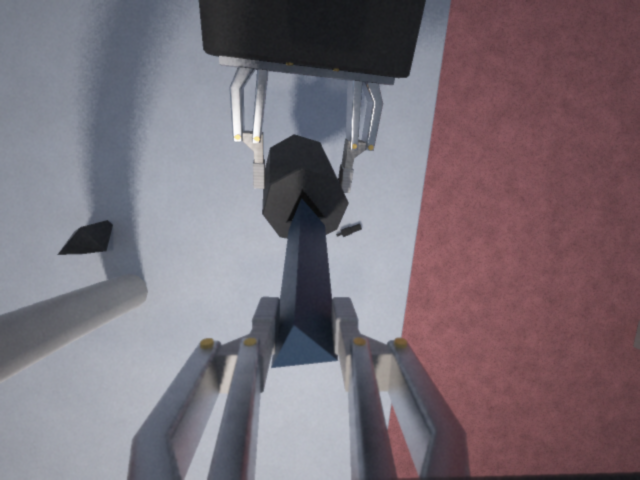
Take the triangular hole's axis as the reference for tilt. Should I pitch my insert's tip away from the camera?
No.
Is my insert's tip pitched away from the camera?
Yes.
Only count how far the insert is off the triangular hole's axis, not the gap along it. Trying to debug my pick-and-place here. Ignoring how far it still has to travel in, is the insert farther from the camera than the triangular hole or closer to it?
Farther
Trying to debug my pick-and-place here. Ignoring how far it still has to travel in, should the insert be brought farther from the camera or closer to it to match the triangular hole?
Closer
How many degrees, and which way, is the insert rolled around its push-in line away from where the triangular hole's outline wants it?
3° counterclockwise.
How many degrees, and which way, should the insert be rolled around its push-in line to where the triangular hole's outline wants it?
3° clockwise.
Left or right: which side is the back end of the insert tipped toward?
Left
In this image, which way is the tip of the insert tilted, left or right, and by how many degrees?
Right, 6 degrees
